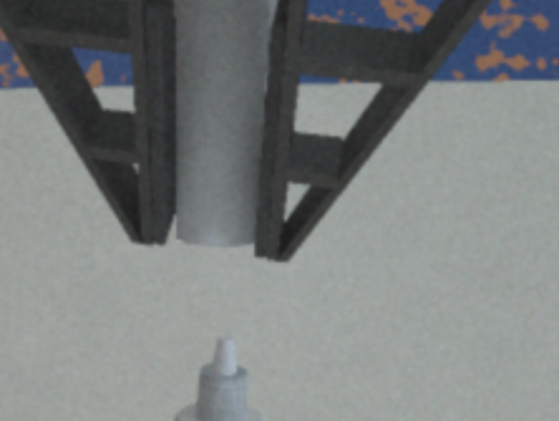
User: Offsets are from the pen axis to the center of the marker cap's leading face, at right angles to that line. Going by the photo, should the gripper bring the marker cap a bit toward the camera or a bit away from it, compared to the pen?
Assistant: A bit away from the camera, 4 mm.
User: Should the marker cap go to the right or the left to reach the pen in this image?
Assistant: The right
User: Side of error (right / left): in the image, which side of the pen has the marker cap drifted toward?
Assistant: Left
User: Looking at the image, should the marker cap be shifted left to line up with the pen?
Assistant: No
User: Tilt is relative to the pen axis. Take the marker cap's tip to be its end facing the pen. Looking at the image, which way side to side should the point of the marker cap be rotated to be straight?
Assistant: Left
